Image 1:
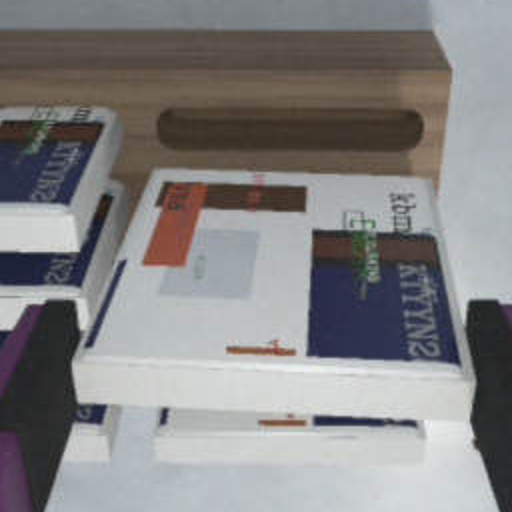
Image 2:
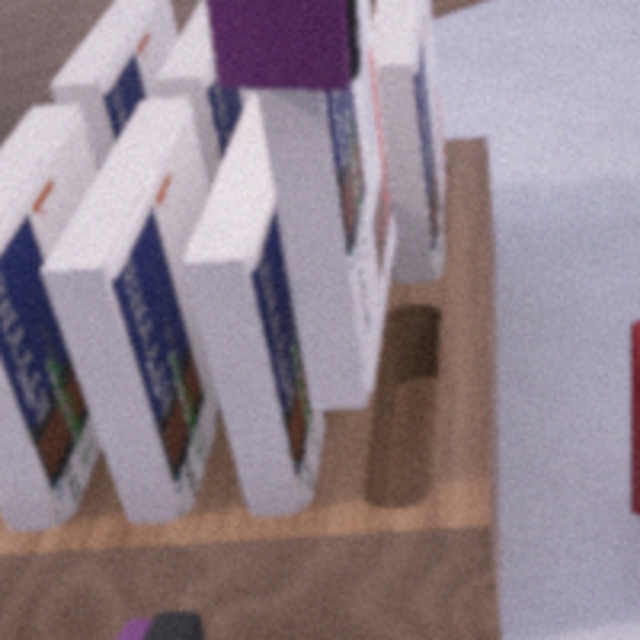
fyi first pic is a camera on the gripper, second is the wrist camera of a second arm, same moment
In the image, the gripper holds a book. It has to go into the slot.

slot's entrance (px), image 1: x=289, y=129
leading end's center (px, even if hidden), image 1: x=289, y=189
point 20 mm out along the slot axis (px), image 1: x=290, y=158
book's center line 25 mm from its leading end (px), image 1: x=284, y=233
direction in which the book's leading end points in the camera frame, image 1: [0.07, -0.49, 0.87]
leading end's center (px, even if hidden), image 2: x=357, y=310
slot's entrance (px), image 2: x=405, y=394
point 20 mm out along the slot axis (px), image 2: x=395, y=326
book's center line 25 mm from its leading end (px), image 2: x=343, y=211
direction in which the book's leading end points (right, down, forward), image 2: [0.04, 0.82, 0.58]
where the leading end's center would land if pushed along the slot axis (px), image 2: x=371, y=396
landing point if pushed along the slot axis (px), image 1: x=288, y=152

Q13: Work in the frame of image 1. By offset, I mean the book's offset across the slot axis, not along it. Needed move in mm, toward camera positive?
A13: 8.5 mm

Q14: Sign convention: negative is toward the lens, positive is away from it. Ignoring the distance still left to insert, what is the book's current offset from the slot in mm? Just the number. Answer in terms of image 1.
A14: 8.5

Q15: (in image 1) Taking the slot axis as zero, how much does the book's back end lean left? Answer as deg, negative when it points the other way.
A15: 3

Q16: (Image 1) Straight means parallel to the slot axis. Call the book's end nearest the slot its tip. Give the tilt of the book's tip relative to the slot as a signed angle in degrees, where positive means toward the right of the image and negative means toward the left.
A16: +3°

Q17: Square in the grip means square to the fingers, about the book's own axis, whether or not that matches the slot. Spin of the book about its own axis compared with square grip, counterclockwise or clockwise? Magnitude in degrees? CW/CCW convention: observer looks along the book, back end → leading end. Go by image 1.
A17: 0°
